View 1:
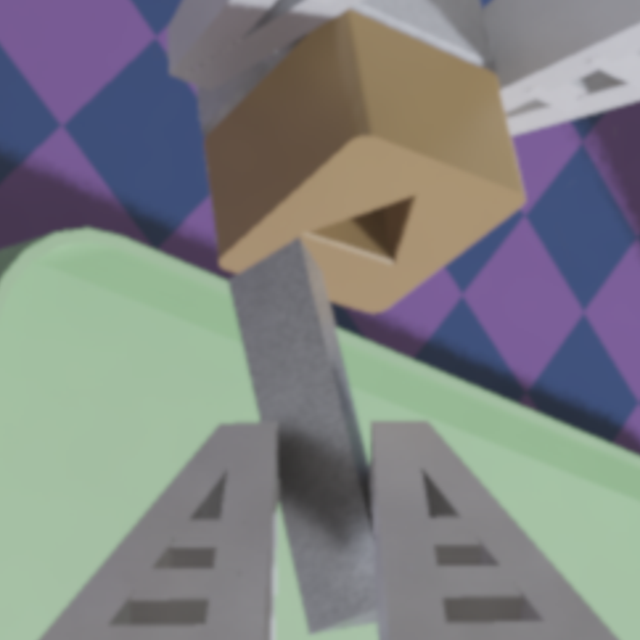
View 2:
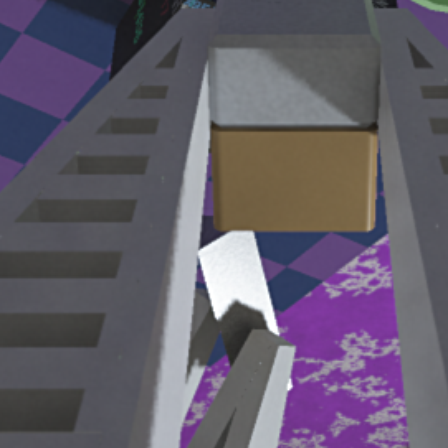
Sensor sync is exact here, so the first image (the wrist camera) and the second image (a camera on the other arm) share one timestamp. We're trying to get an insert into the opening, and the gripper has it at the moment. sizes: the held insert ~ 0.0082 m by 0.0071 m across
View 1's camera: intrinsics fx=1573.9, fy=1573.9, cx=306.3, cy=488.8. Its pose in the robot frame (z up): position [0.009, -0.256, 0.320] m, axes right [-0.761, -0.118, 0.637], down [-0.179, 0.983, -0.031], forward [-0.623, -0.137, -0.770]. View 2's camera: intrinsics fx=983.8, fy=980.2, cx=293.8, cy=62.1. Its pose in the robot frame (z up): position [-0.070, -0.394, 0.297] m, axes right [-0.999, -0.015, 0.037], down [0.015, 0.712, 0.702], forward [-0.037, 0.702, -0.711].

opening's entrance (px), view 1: (371, 232)
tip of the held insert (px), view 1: (282, 263)
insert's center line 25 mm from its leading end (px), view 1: (354, 562)
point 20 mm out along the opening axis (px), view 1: (408, 440)
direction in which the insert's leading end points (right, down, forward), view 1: [-0.22, -0.94, 0.25]
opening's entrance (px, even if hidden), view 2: (294, 187)
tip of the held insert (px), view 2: (214, 228)
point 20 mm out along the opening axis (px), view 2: (294, 319)
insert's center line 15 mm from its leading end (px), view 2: (238, 317)
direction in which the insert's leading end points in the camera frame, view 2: [-0.18, -0.88, -0.45]
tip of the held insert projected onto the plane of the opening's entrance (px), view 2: (212, 186)
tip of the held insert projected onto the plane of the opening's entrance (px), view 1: (273, 200)
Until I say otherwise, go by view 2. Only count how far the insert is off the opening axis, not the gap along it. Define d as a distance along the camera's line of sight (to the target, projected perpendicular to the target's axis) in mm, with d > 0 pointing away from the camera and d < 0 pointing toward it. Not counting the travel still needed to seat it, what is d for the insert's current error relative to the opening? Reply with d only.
1
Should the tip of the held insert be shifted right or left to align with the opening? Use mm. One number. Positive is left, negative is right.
-10
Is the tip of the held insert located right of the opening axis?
no
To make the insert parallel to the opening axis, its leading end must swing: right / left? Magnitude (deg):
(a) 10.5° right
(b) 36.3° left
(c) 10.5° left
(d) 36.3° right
a
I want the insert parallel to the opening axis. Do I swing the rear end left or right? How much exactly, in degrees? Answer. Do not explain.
left, 10.5°
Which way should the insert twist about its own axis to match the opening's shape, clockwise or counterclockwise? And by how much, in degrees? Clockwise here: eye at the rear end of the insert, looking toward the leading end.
clockwise, 22.6°
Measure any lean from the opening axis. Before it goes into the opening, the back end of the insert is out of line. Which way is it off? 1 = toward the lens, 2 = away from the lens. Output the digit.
2
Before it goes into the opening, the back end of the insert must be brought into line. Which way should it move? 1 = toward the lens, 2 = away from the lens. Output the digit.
1
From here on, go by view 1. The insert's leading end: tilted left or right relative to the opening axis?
left
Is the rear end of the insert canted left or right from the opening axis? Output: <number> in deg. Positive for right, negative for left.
4.2
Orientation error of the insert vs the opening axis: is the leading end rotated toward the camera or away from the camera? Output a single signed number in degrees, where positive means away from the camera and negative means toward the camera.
-10.5
